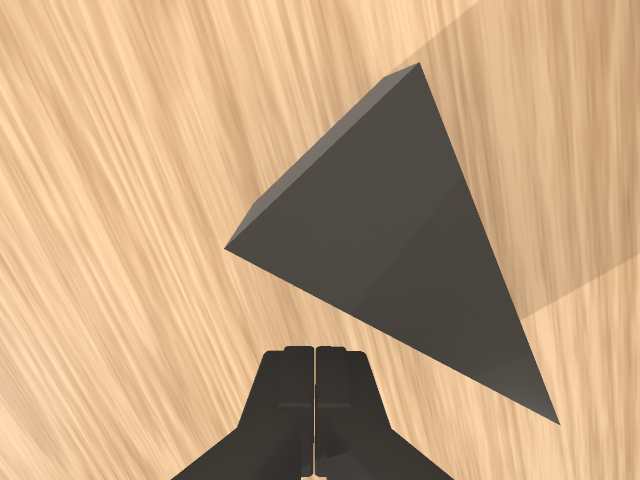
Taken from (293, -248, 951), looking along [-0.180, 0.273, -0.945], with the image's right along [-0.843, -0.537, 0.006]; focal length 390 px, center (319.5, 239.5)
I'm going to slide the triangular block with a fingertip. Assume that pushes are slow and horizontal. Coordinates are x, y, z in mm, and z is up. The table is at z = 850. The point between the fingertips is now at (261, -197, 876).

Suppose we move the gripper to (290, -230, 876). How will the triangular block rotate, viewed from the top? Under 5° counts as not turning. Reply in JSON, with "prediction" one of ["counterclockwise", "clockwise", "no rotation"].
{"prediction": "clockwise"}

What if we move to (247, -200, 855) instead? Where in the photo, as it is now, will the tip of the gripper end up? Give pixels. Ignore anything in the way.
(362, 344)

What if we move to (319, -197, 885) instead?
(48, 273)

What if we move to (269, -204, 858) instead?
(304, 304)

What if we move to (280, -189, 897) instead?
(197, 441)
